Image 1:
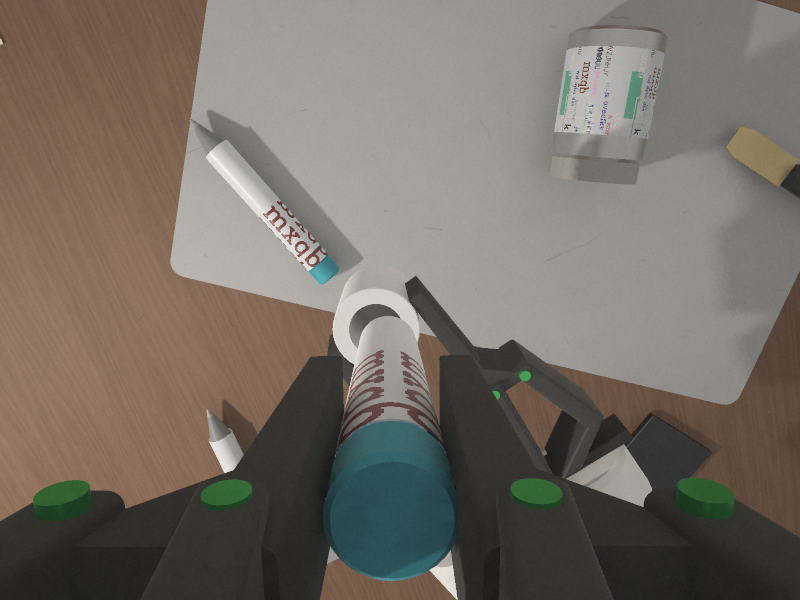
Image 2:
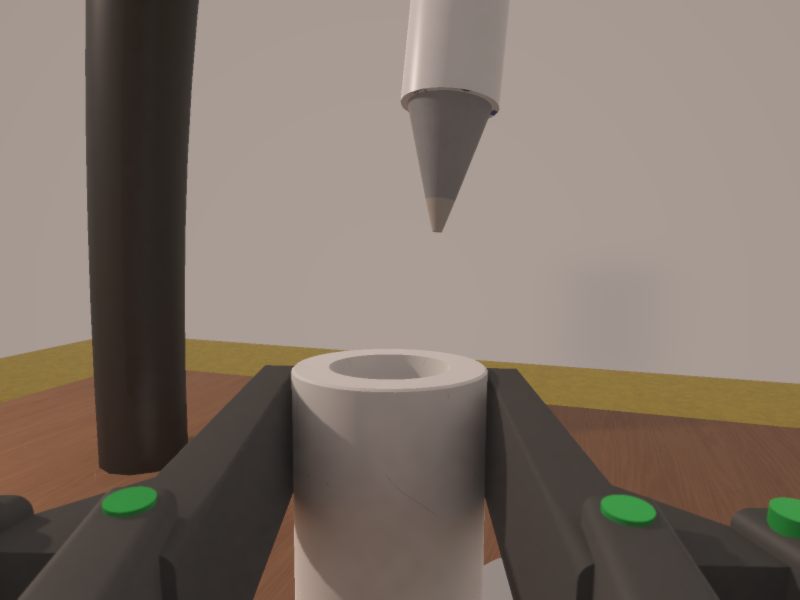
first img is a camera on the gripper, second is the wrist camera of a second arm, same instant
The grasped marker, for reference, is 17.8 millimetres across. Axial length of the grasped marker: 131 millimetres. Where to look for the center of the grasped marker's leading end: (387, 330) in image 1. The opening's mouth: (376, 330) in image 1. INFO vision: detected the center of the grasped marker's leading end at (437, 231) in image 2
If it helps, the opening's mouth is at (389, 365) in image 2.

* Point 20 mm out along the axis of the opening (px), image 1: (374, 347)
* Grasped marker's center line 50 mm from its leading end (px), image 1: (388, 365)
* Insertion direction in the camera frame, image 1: [0.00, -0.28, 0.96]
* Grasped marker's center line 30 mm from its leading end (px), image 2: (453, 66)
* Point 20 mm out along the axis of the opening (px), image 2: (389, 253)
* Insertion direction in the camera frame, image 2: [0.00, 0.99, 0.11]
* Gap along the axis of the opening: 24 mm
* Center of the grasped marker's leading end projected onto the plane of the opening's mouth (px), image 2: (435, 361)
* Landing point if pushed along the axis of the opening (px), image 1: (388, 311)
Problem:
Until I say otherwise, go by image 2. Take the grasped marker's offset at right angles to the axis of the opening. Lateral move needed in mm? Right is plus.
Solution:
-8 mm
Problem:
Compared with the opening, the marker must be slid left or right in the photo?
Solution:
Left
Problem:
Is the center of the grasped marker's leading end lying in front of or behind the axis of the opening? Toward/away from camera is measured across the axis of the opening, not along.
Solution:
Behind
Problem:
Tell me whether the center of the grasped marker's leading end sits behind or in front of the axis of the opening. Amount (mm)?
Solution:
Behind, 4 mm
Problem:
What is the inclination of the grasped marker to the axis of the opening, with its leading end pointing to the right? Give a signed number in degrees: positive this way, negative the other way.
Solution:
-5.3
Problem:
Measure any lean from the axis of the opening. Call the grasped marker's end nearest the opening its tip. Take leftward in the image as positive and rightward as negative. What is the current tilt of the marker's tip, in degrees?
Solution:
5.3°
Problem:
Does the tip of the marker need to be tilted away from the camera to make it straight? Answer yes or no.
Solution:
yes
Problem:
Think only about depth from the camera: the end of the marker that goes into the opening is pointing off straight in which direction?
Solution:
Toward the camera
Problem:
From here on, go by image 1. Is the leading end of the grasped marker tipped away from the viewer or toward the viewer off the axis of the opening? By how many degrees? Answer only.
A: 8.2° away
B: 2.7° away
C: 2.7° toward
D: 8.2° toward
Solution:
A
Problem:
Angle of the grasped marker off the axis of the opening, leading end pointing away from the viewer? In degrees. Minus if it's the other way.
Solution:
8.2
